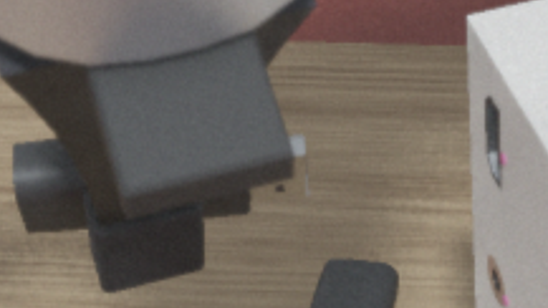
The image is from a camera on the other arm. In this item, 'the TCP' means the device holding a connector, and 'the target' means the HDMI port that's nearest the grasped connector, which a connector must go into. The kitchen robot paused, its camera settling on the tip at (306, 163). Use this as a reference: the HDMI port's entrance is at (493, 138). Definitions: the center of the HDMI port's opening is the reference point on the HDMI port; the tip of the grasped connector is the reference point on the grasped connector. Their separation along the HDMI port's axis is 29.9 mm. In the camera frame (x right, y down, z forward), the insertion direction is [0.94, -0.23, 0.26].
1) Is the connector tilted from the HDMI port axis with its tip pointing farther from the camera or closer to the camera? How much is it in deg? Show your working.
If it were straight, the connector would be seen about 81° from end-on
It's seen about 90° from end-on
Its tail end leans 90 - 81 = 9° farther from the camera, so its tip points closer to the camera
Answer: closer, 9 deg
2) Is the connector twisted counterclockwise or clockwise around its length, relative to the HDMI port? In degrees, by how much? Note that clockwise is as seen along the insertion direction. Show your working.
Across its tip, its midline runs from (305, 150) to (307, 176)
Matched to the HDMI port, that would run from (305, 153) to (307, 172)
So it's rolled about 22° clockwise
Answer: clockwise, 22 deg
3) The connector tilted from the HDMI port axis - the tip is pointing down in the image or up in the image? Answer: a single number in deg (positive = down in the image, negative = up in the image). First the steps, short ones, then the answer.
Tip at (306, 163)
30 mm back along its center line: (105, 181)
If it were straight, that would be at (109, 211)
The difference has a component of 30.6 px up in the image
At about 6.76 px/mm, that's 30.6 / 6.76 = 4.5 mm
Its tail end leans asin(4.5 / 30) = 9° that way, so its tip points down in the image
Answer: 9
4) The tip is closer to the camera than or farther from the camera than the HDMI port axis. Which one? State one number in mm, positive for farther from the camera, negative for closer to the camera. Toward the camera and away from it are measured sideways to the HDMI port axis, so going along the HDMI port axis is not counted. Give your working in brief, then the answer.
Tip at (306, 163), HDMI port at (493, 138)
Gap along the axis ≈ 29.9 mm
Pushed straight in, it lands at (493, 117)
Its miss has a component of 5.1 px closer to the camera
Scale that way ≈ 1.64 px/mm
Offset = 5.1 / 1.64 = 3.1 mm
Answer: -3.1
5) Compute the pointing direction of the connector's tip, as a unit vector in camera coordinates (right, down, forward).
[0.99, -0.09, 0.10]
